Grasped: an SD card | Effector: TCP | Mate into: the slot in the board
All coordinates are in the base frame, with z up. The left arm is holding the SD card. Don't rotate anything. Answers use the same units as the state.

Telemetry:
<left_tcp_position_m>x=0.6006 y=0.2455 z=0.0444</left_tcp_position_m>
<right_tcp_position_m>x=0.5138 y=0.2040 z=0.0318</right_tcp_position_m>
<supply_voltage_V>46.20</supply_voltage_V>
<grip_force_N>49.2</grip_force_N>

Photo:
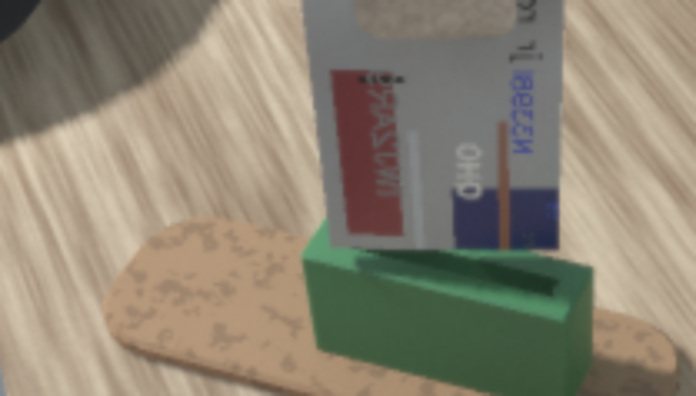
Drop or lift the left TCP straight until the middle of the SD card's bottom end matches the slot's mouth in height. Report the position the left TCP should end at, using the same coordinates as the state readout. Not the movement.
x=0.6006 y=0.2455 z=0.0425

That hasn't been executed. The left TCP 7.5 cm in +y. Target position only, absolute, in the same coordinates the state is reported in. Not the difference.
x=0.6006 y=0.3205 z=0.0444
